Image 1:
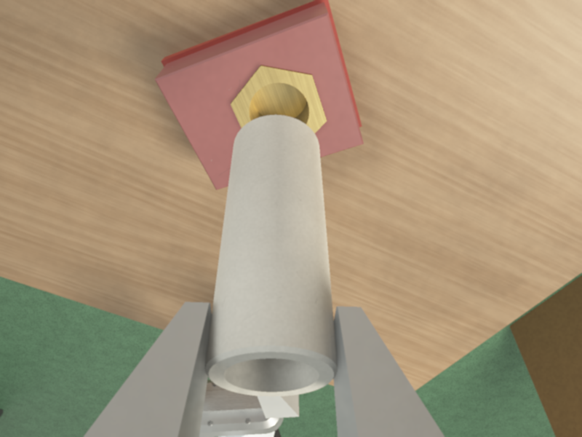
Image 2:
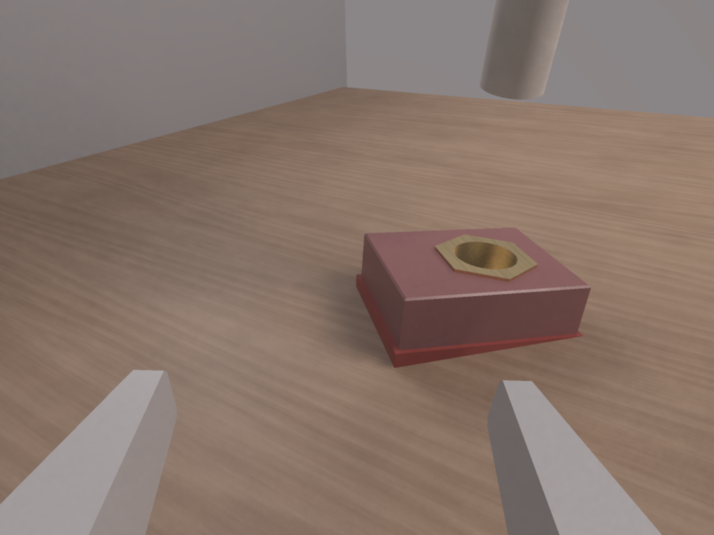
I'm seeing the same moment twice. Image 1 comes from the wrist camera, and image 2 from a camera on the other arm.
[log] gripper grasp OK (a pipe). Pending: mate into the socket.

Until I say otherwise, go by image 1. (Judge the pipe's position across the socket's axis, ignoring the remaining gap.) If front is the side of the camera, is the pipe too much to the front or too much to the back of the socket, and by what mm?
Too much to the front, 20.7 mm.
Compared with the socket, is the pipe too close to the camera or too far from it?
Too close
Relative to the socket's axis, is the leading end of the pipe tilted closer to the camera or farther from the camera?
closer
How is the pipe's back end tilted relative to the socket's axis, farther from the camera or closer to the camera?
farther
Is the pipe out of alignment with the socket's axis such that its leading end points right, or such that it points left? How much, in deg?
1 degree left
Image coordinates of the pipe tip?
[276, 150]
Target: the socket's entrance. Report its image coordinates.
[279, 112]
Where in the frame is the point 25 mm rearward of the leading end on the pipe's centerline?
[275, 199]
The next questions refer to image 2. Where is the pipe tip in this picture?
[511, 87]
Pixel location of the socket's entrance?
[485, 254]
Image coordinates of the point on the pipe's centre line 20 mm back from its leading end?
[520, 46]
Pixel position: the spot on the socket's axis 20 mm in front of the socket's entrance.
[491, 221]
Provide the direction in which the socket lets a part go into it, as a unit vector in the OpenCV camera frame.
[-0.06, 0.89, 0.46]
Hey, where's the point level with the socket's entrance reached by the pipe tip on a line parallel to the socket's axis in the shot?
[482, 240]
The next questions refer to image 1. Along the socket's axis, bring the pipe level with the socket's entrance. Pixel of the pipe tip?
[280, 76]
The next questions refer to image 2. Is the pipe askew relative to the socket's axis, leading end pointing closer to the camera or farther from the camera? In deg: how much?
12 degrees farther
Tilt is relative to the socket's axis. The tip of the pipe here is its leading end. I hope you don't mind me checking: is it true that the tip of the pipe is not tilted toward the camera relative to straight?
Yes
